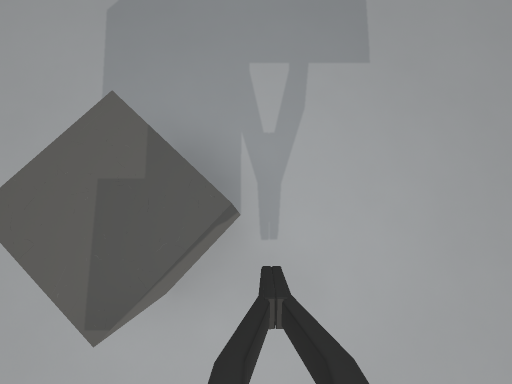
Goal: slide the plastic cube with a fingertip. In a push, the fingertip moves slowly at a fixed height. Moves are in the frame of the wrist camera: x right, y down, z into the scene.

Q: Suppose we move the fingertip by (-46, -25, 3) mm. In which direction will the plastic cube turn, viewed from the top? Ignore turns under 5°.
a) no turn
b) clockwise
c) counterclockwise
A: a

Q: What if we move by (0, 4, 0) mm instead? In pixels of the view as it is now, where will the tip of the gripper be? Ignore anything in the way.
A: (271, 287)

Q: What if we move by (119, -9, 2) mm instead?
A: (488, 262)
